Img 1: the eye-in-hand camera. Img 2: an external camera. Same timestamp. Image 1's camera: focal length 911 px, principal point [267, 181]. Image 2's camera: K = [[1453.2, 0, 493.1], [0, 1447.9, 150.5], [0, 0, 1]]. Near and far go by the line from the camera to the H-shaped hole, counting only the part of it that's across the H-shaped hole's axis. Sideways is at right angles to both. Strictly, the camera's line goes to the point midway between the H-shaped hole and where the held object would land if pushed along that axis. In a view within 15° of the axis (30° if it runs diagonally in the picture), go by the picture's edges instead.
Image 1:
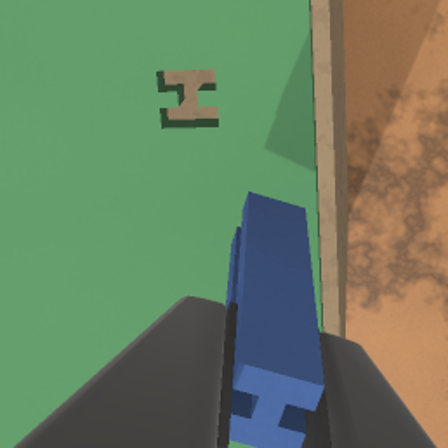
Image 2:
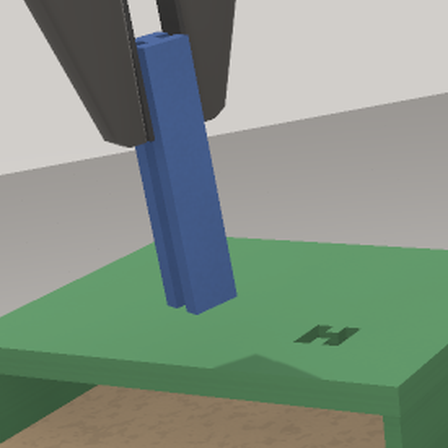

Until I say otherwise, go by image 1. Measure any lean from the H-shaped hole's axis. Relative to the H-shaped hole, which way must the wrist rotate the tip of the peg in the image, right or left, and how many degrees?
Right, 5 degrees

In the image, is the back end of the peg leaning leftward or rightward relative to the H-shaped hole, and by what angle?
Rightward, 5°

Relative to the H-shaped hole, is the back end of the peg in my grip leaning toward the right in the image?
Yes

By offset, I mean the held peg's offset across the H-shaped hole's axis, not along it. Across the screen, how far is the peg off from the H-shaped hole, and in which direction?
17.8 mm to the right

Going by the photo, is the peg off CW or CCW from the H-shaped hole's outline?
It's off 21° CW.

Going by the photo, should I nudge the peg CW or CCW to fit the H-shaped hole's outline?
Nudge it 21° CCW.

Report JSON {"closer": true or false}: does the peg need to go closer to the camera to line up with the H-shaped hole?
{"closer": true}
